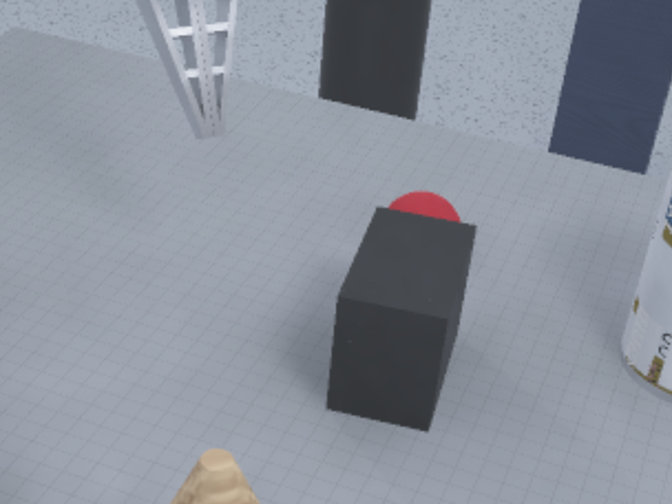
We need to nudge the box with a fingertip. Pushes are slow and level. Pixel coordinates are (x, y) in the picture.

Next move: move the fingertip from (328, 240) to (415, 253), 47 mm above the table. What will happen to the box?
It slides, and turns clockwise by about 25° (seen from above).

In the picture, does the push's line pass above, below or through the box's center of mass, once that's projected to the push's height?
Above it

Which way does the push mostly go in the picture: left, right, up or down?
right
